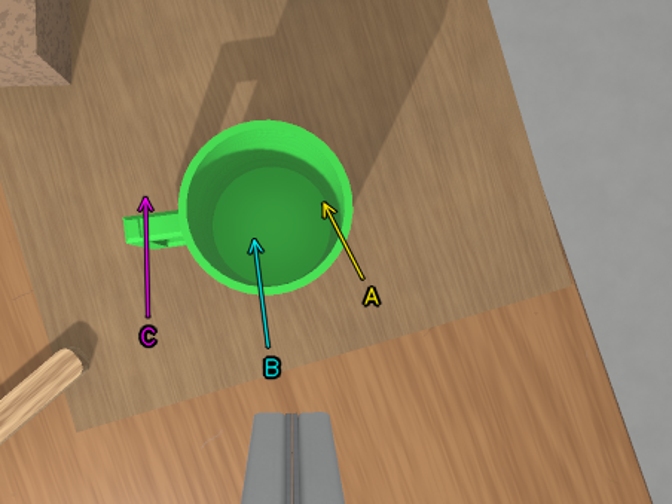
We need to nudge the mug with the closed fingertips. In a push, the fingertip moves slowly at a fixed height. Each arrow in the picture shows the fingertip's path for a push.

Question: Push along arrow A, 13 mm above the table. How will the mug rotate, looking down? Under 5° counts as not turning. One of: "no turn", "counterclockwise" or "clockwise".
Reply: counterclockwise
